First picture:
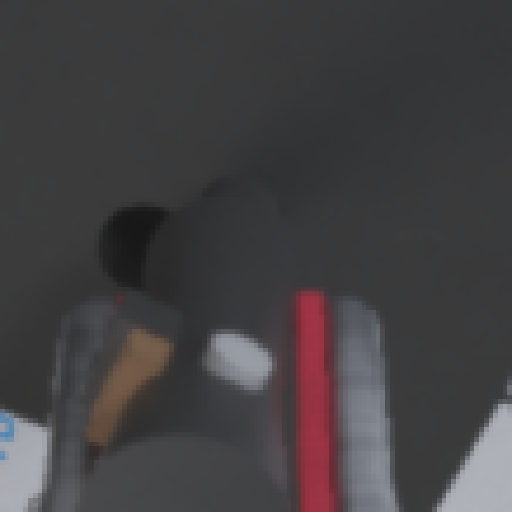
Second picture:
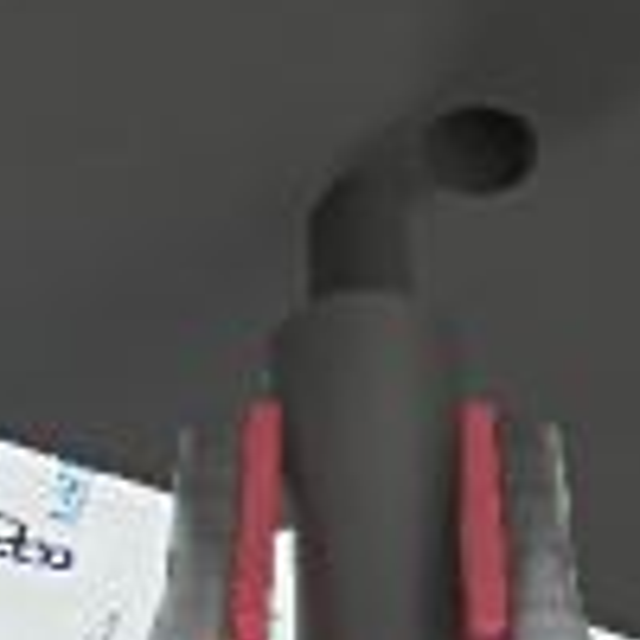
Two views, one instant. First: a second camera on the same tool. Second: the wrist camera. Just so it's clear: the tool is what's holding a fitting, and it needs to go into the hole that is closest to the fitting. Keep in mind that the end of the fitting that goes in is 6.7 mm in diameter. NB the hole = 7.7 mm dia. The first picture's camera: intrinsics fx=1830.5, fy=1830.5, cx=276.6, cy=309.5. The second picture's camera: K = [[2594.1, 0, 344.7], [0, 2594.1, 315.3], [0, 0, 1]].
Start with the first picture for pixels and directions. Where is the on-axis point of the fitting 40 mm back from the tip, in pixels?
(199, 438)
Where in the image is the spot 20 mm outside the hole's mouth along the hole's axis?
(127, 353)
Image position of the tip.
(239, 203)
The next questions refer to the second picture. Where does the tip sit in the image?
(356, 199)
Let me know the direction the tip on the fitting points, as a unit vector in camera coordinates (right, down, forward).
[-0.04, -0.71, 0.70]
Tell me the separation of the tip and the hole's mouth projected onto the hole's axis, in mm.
0 mm
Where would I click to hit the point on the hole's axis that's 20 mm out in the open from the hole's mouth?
(487, 381)
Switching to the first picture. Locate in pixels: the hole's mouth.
(144, 248)
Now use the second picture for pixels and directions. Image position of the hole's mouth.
(478, 152)
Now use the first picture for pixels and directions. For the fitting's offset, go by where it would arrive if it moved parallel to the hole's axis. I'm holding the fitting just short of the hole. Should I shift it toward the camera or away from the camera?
I should shift it away from the camera.
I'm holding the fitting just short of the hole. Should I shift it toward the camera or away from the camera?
I should shift it away from the camera.
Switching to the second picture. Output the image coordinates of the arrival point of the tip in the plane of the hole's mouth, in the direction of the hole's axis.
(356, 197)
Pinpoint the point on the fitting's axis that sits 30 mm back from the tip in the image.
(376, 558)
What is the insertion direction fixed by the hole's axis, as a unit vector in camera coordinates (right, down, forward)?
[0.01, -0.72, 0.70]
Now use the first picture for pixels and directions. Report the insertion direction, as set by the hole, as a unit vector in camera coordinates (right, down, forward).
[0.00, -0.41, 0.91]
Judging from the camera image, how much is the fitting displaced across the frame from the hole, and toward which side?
7 mm toward the right
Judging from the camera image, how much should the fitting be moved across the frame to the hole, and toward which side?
7 mm toward the left
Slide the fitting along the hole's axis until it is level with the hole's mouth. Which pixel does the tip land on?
(239, 202)
